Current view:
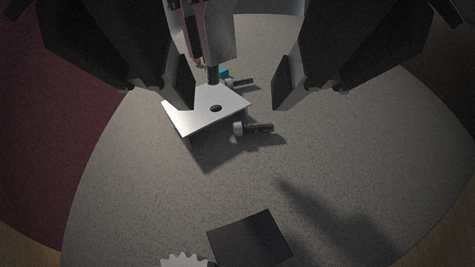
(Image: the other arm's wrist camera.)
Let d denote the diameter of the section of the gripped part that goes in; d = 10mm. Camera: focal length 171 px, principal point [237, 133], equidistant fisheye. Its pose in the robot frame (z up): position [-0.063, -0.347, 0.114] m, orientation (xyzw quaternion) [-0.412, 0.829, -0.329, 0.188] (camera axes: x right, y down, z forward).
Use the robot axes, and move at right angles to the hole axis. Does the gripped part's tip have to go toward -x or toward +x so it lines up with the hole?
+x
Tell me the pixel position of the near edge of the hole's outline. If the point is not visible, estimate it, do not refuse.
[216, 112]
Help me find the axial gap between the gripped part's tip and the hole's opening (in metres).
0.0319 m
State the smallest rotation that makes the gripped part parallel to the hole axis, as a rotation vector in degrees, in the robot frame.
[-3, 3, 0]
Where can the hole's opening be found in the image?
[216, 108]
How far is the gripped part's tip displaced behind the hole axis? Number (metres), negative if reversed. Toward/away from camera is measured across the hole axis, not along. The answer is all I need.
-0.0098
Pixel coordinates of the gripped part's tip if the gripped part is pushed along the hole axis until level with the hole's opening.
[217, 114]
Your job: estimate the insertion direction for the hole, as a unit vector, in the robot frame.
[0.00, 0.00, -1.00]
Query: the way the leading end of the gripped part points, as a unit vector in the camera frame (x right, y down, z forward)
[-0.03, 0.69, 0.72]
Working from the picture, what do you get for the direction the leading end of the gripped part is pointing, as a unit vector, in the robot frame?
[0.06, 0.05, -1.00]
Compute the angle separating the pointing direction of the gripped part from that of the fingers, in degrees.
8 deg
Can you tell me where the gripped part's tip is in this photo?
[213, 82]
